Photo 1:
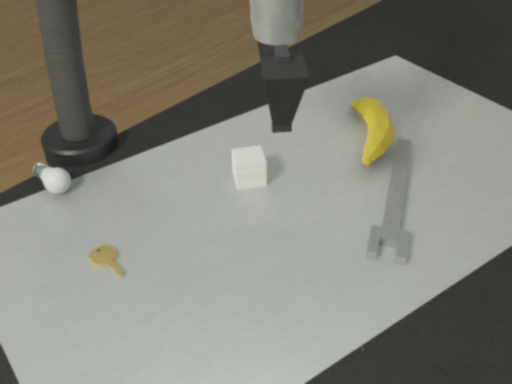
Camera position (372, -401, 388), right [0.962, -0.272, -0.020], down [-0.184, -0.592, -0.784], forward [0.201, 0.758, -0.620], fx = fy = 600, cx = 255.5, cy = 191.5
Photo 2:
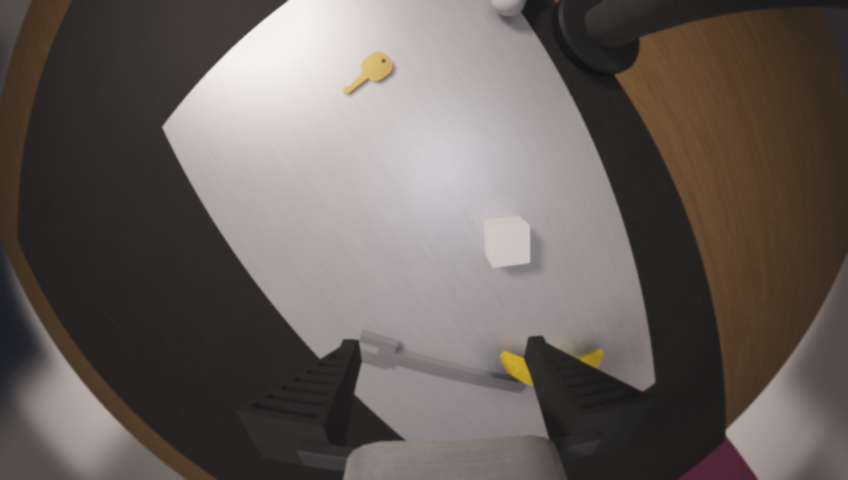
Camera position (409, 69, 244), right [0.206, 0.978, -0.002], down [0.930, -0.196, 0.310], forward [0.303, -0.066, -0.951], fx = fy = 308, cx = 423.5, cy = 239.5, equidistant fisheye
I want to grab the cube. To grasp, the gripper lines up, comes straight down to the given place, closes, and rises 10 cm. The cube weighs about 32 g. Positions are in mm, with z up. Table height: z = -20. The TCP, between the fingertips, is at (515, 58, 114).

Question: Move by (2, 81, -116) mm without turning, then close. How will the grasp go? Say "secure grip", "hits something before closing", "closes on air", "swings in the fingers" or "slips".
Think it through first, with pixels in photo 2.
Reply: Open fingertips: (477, 251) and (571, 250)
Their height above the table: 18 mm
Way in: clear.
The fingers overlap it by 15 mm from their tips.
Width at the pads: 34 mm
Once gripped, the pads press on it about 5° from head-on.
Weight: about 32 g
Center of mass: (506, 240), 11 mm horizontally from the middle of where it's gripped
The pads can hold that.
Answer: secure grip
